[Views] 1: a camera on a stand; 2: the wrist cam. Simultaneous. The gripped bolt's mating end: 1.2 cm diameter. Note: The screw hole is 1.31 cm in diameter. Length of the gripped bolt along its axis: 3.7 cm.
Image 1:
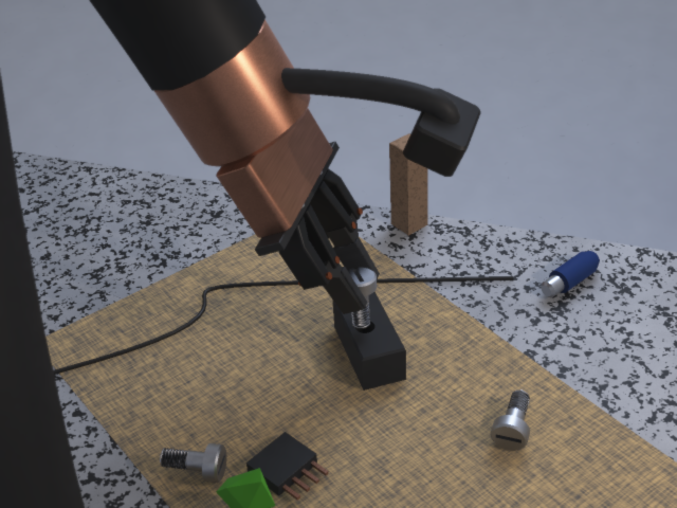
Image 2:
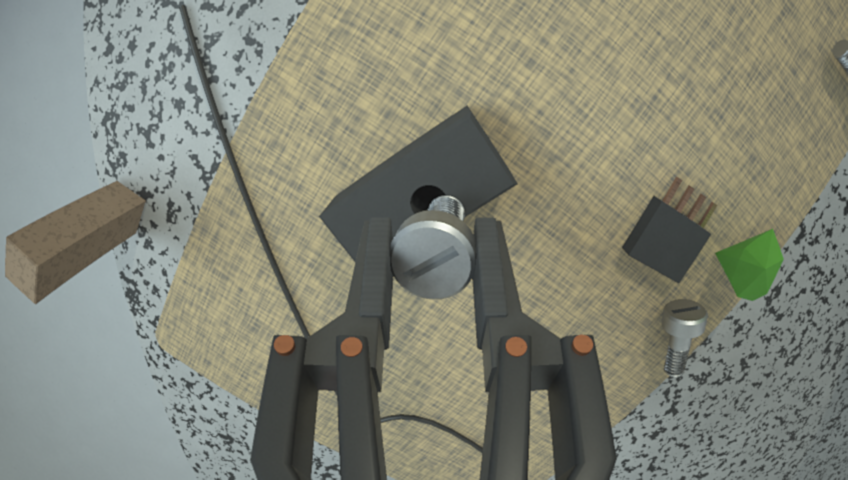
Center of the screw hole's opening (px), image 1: [365, 326]
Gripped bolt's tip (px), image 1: [361, 323]
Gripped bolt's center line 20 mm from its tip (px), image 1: [359, 298]
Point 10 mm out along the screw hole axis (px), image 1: [364, 315]
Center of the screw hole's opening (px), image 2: [428, 203]
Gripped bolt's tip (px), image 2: [447, 212]
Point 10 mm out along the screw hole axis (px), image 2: [427, 212]
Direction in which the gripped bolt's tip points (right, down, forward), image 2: [0.16, -0.42, 0.90]
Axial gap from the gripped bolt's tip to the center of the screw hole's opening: 0.0081 m
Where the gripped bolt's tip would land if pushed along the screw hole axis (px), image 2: [446, 204]
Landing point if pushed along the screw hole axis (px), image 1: [361, 332]
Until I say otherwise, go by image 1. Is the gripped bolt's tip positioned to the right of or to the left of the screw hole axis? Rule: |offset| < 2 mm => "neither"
Left
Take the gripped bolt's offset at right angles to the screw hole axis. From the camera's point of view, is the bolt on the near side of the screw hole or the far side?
The near side.
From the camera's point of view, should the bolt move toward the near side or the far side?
Toward the far side.
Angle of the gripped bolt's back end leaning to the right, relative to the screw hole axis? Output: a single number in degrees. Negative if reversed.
0
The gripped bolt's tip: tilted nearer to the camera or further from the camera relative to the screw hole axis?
Nearer
